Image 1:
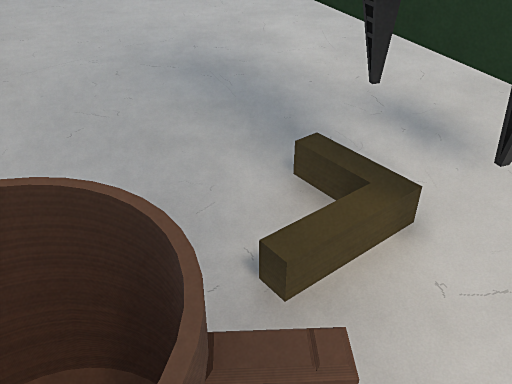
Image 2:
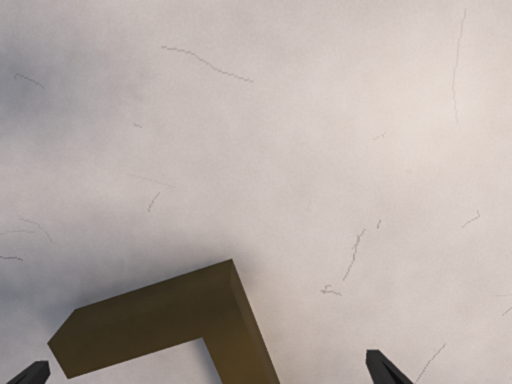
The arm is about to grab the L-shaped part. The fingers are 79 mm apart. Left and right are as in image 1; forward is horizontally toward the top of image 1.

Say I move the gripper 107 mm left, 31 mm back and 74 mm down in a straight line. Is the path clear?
No
